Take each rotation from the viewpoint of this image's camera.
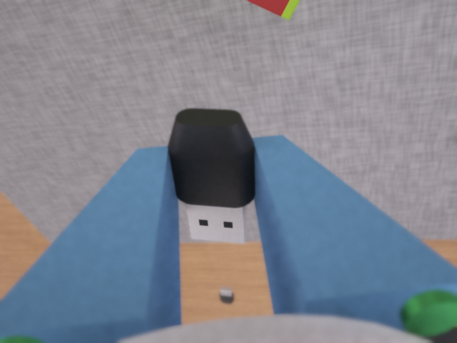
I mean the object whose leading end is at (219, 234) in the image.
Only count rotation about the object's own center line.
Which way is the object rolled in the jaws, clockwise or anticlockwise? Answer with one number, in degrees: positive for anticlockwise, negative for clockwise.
-15
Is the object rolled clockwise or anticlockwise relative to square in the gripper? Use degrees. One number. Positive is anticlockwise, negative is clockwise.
-15
